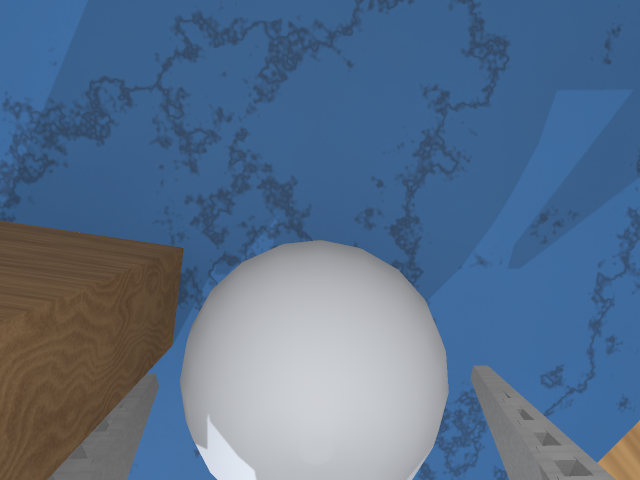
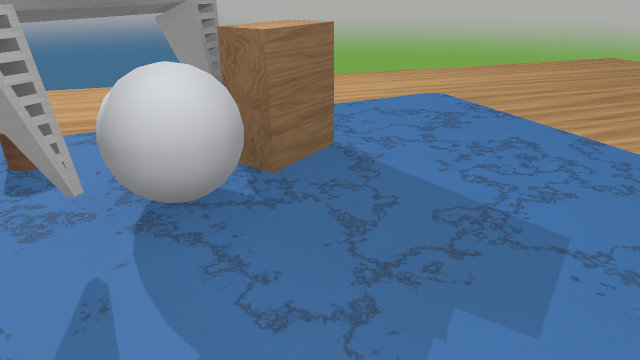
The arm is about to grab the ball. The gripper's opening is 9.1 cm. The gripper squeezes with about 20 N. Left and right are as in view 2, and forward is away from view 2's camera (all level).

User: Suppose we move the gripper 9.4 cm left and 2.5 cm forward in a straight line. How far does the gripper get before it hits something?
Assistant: All the way
